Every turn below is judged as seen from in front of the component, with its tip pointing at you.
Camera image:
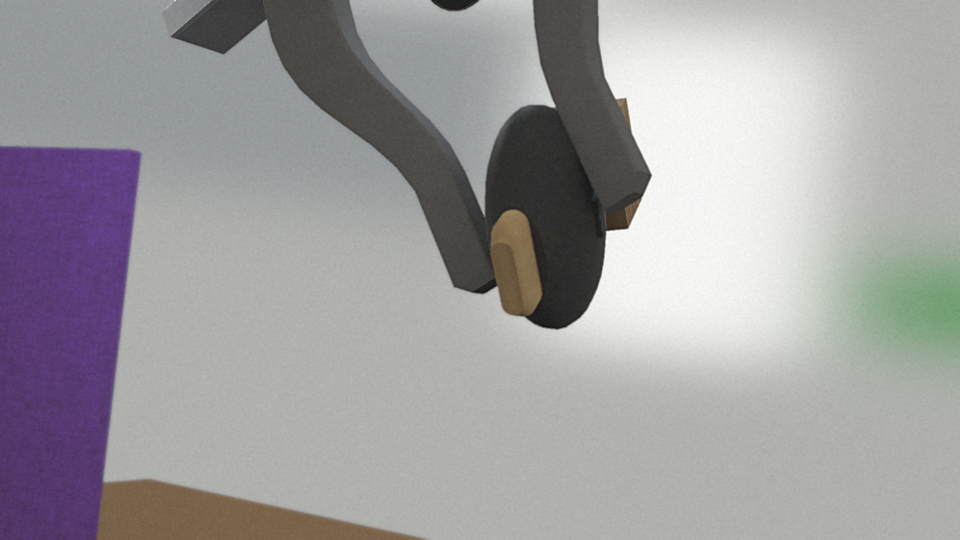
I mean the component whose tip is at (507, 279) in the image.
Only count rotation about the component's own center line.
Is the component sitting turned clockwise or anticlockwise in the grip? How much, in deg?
26.1 degrees clockwise

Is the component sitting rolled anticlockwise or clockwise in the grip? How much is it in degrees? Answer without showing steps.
26.1 degrees clockwise
